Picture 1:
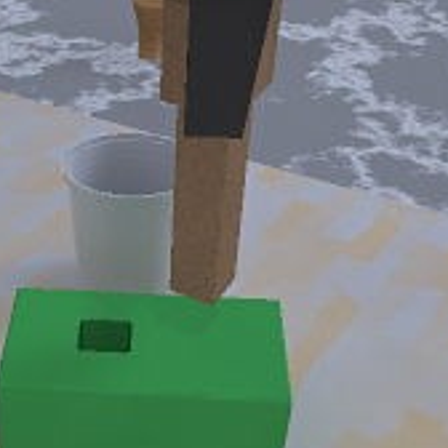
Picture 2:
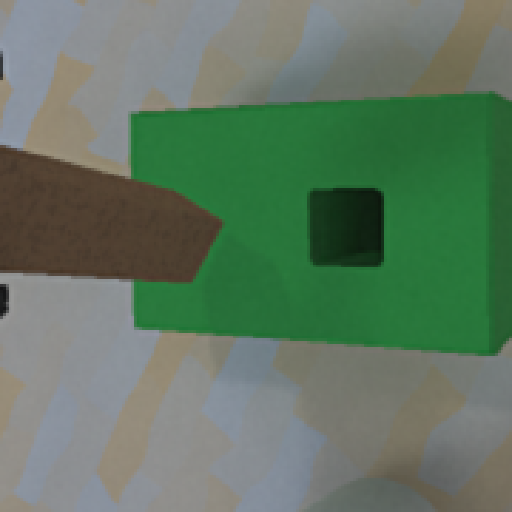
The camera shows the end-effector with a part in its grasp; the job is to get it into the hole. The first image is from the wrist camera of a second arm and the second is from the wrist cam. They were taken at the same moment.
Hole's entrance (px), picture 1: [104, 335]
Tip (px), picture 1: [202, 284]
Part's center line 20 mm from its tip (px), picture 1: [206, 225]
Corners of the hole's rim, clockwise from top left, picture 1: [80, 318], [132, 320], [130, 352], [75, 349]
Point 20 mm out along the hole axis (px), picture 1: [106, 274]
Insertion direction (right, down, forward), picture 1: [0.03, 0.78, 0.63]
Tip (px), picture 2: [181, 236]
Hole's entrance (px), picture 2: [345, 227]
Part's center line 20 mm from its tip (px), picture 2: [120, 226]
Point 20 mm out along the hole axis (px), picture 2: [304, 234]
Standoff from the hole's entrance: 1.79 cm
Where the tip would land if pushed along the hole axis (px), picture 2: [227, 230]
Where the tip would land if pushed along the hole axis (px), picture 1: [196, 338]

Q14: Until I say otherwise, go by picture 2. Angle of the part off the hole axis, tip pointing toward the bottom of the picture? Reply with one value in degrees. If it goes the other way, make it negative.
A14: 8

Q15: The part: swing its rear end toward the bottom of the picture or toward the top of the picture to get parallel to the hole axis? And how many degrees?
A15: 8° down

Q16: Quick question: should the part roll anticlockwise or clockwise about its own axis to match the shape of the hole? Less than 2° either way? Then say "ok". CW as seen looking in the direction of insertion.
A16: Anticlockwise

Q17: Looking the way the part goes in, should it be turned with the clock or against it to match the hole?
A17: Against it

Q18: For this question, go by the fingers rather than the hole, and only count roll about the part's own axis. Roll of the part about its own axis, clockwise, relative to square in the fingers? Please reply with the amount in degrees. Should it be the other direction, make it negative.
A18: 28

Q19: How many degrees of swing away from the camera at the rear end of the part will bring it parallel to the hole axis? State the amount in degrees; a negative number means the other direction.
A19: 3

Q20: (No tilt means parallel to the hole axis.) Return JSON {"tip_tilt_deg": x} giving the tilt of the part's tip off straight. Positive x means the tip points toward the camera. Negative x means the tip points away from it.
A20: {"tip_tilt_deg": -3}

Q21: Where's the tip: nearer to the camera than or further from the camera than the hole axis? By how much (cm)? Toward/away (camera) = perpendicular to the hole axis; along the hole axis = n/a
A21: 2.53 cm further

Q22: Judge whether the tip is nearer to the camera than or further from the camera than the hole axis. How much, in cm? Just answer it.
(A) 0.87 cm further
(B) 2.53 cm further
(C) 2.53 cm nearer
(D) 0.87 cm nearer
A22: B

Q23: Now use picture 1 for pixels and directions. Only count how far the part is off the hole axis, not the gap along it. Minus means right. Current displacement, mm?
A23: -25.5 mm

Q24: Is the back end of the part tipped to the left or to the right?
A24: left

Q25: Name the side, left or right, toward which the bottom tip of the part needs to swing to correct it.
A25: left
